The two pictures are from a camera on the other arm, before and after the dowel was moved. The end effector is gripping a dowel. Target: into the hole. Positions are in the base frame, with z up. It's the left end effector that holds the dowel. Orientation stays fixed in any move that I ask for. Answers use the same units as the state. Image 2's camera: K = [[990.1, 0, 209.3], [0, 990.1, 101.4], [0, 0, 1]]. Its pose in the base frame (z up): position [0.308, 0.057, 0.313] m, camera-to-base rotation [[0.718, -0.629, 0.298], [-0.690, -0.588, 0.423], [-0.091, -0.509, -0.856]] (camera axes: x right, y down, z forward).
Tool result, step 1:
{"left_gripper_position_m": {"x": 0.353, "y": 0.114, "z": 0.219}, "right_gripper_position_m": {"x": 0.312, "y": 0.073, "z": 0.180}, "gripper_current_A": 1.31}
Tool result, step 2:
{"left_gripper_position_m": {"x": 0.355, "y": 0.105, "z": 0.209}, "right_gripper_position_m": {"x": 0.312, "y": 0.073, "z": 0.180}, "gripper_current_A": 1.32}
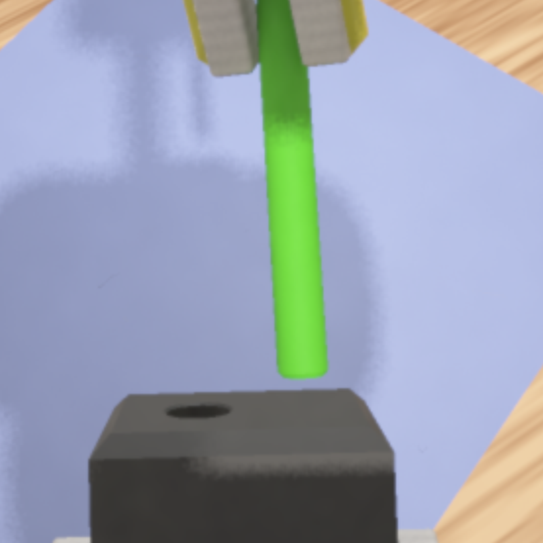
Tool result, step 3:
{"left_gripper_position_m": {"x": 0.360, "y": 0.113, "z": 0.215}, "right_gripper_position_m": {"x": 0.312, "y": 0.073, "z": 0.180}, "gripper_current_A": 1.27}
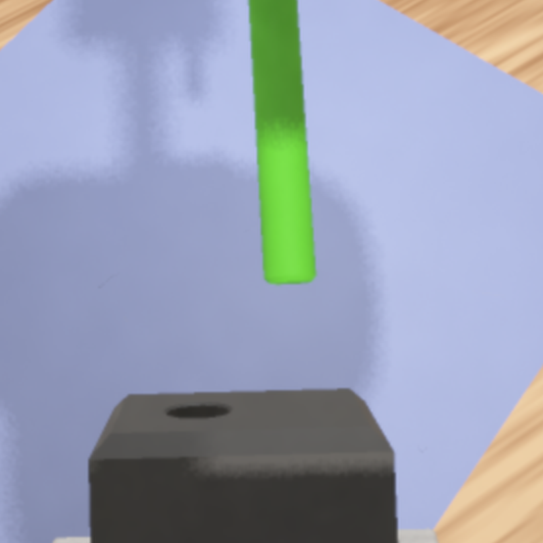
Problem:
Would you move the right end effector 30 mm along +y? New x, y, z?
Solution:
{"x": 0.312, "y": 0.103, "z": 0.180}

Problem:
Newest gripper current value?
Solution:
1.27 A

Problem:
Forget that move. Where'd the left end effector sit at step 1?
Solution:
{"x": 0.353, "y": 0.114, "z": 0.219}
